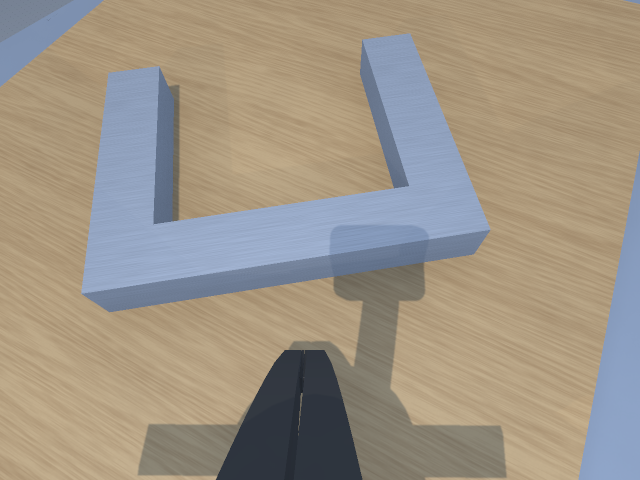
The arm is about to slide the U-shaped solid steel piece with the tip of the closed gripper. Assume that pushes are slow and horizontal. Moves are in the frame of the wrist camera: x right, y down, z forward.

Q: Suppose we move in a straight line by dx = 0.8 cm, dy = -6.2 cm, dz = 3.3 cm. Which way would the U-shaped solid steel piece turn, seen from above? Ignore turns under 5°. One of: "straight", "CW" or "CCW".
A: CCW

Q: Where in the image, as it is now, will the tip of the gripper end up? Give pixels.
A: (326, 195)

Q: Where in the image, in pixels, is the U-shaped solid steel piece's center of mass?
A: (280, 181)
